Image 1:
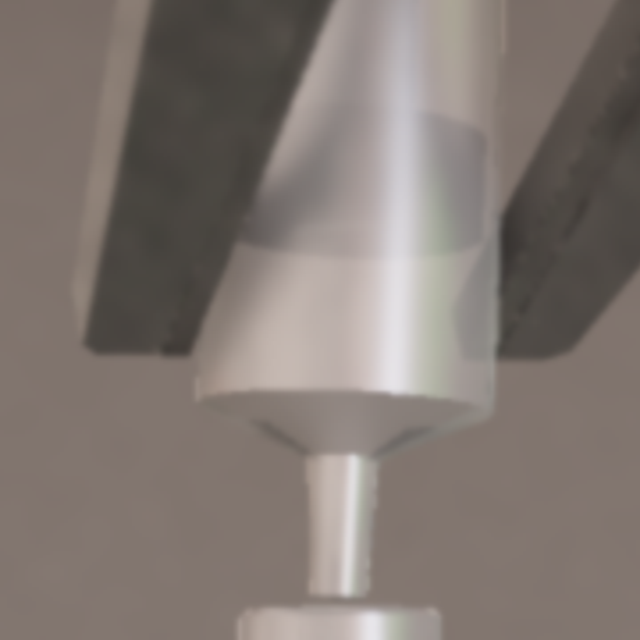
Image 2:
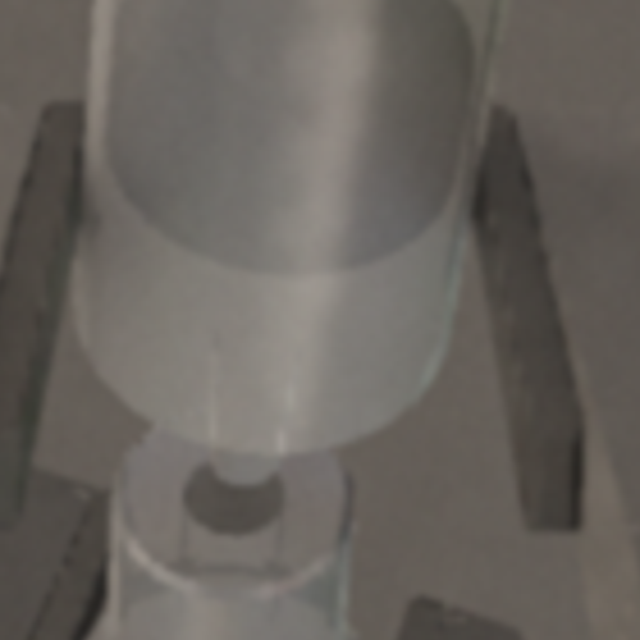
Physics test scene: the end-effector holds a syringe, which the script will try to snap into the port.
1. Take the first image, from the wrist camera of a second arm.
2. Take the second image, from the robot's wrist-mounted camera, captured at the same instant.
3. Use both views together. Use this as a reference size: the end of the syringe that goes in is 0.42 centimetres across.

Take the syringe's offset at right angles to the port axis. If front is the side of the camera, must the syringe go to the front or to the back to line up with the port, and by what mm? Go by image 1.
To the front, 1.6 mm.
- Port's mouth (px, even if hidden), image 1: (340,610)
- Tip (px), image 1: (338,597)
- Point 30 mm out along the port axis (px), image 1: (338,109)
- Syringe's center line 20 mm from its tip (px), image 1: (350,265)
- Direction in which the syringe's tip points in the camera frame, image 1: [-0.03, 0.99, -0.13]
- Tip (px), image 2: (244,458)
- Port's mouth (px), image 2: (234,494)
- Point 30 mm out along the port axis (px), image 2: (260,43)
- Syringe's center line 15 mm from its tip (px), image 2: (270,247)
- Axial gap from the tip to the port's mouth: 0.9 mm
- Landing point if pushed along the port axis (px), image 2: (243,469)
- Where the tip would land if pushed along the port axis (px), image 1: (338,611)

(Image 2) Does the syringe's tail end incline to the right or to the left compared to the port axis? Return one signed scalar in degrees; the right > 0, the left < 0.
2
